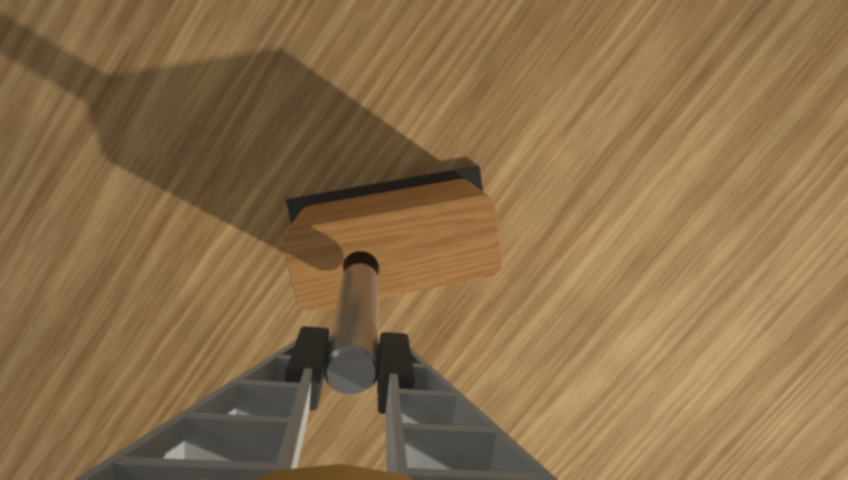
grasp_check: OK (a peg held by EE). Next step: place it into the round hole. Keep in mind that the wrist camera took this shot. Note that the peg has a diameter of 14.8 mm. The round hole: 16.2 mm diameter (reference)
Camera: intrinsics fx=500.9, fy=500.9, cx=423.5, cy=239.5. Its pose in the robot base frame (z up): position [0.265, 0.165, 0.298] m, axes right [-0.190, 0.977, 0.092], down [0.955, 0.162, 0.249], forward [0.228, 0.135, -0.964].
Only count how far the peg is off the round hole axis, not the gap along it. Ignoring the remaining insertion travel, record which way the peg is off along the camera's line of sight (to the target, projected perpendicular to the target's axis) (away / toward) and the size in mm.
Away, 2.4 mm

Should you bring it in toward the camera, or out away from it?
In toward the camera

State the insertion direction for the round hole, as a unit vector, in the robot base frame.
[0.00, 0.00, -1.00]

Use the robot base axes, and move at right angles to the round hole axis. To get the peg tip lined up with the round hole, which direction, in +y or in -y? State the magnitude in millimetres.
-y, 0.4 mm

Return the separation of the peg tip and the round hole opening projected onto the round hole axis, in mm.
7.5 mm

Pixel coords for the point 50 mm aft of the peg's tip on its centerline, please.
[355, 330]

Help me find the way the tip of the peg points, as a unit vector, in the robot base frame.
[0.01, 0.00, -1.00]

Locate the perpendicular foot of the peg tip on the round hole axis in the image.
[360, 274]

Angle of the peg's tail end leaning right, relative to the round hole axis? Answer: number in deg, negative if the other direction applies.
0

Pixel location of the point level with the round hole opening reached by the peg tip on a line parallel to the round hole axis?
[360, 274]

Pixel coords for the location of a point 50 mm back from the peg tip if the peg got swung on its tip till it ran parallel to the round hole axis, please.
[355, 331]

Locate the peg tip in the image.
[360, 280]

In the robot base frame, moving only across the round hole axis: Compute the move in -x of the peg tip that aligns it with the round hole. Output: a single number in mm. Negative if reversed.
2.4

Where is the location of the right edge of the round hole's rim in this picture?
[379, 270]

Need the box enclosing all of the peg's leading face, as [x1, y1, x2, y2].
[344, 265, 375, 294]

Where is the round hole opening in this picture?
[360, 268]

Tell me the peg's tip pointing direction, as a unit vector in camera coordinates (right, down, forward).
[-0.09, -0.24, 0.97]
